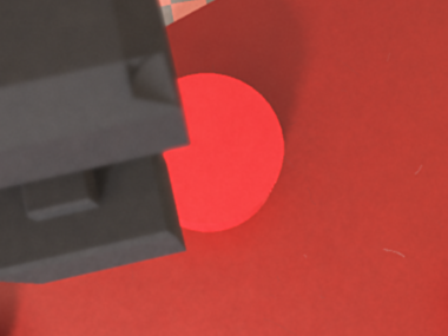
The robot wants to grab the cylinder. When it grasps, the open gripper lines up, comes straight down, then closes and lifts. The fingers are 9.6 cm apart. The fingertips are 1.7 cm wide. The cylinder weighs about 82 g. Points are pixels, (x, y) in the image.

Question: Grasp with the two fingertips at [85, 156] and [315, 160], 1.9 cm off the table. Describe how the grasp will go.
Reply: It's held firmly, and lifts cleanly.
